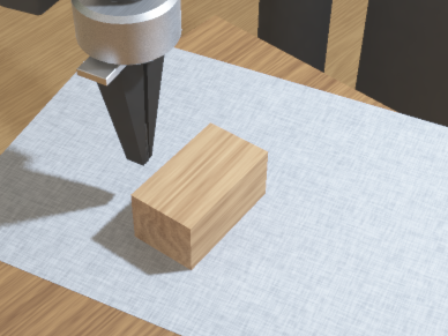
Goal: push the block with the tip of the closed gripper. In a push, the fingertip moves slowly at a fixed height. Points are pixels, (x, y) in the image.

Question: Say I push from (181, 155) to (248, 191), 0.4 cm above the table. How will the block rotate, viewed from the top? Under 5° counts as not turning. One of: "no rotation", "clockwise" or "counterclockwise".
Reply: clockwise
